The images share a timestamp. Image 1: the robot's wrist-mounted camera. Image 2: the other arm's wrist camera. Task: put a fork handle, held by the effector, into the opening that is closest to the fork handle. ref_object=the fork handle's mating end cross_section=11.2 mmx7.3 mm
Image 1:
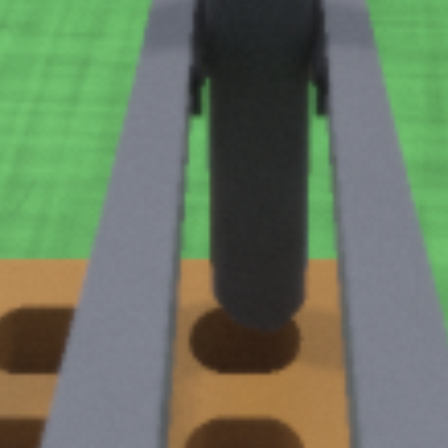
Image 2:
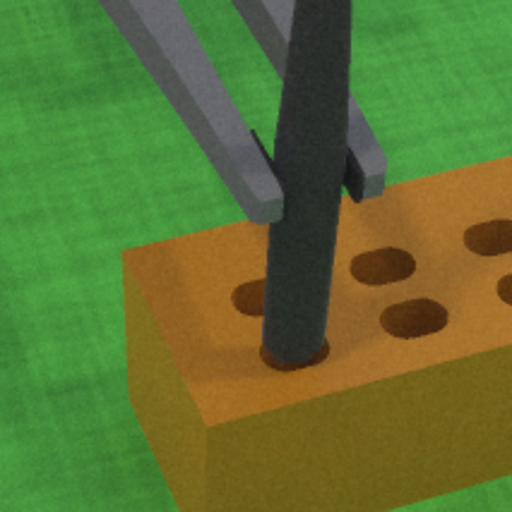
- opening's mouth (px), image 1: (245, 339)
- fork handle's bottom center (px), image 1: (258, 313)
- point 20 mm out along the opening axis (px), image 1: (244, 209)
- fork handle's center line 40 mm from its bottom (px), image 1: (258, 35)
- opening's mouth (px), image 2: (294, 350)
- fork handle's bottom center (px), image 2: (291, 354)
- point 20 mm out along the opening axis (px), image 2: (302, 266)
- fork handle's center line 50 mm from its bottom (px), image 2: (313, 118)
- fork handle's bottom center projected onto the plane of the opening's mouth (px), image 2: (291, 360)
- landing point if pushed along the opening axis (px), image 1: (258, 323)
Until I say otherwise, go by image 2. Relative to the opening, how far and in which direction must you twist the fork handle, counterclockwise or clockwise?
Twist it 14° counterclockwise.
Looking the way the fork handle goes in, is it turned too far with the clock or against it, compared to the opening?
With it
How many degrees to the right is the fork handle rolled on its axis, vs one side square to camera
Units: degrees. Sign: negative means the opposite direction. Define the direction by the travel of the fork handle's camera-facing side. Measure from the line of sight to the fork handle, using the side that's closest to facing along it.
12
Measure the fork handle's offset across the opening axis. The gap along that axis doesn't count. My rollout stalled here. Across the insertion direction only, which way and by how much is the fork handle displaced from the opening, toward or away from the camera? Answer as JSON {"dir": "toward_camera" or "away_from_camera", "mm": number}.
{"dir": "toward_camera", "mm": 2.6}
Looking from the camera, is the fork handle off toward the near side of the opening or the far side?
Near side
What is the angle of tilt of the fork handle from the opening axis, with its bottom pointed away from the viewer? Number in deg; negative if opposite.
0
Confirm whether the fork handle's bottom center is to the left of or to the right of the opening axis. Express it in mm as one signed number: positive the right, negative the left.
-0.5
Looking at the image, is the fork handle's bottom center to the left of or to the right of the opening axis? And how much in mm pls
left, 0.5 mm
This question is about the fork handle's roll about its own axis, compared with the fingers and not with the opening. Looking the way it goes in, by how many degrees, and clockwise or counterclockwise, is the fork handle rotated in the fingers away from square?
It's rotated 14° clockwise away from square.
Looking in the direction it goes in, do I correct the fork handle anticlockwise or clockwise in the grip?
anticlockwise
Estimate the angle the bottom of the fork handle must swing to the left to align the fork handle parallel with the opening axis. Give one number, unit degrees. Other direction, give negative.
0
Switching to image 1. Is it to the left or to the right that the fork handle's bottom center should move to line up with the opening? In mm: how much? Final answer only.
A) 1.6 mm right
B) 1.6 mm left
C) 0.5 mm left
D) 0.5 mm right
B
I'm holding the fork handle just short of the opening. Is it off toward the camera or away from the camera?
It's off away from the camera.
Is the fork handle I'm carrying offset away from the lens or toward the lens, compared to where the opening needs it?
It's offset away from the lens.
